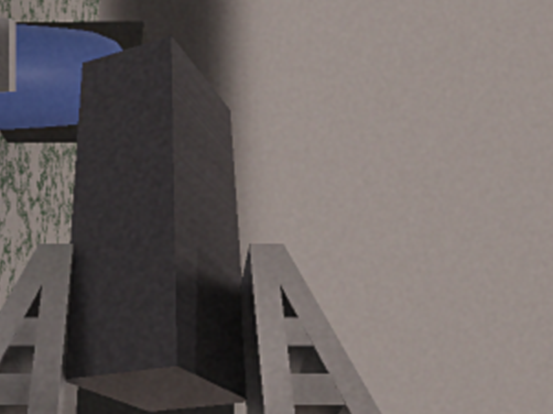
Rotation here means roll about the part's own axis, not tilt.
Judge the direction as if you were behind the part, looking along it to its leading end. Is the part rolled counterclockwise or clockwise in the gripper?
counterclockwise

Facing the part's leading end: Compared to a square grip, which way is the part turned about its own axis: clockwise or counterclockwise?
clockwise

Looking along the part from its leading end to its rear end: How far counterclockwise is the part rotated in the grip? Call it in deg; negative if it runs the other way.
-26

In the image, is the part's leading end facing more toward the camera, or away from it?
away
